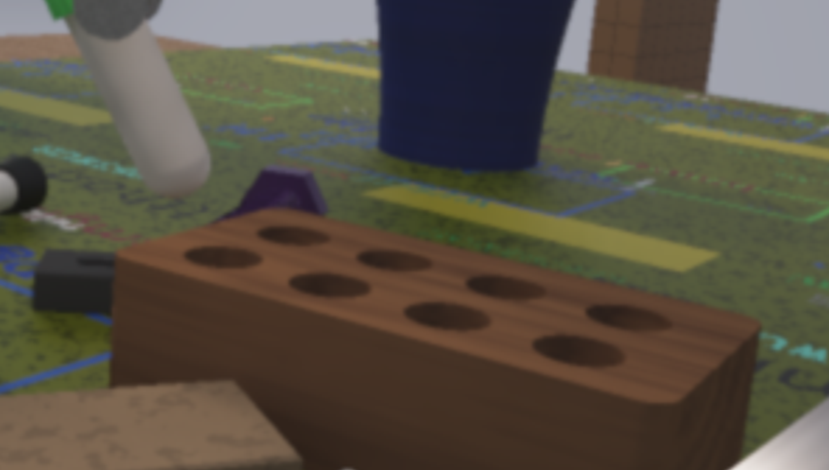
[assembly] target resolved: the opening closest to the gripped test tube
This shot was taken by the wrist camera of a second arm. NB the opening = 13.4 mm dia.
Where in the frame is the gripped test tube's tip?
(189, 194)
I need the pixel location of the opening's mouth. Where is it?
(223, 257)
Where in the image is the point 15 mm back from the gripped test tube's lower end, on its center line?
(150, 112)
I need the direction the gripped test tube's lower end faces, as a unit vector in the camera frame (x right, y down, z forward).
[0.41, 0.90, 0.18]
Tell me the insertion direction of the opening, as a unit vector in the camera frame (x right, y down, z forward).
[-0.09, 0.98, 0.19]
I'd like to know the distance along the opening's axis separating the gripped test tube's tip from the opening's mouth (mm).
11
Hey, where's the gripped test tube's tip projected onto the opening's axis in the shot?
(227, 195)
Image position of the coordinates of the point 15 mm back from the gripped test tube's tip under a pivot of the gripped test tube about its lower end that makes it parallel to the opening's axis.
(195, 104)
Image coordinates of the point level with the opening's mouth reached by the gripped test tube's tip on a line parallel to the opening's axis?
(185, 256)
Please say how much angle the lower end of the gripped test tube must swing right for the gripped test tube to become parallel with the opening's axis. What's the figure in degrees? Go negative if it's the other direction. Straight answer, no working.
-29
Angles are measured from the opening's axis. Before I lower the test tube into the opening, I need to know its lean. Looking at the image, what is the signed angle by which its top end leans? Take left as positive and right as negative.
29°
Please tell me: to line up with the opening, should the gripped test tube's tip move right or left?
Right
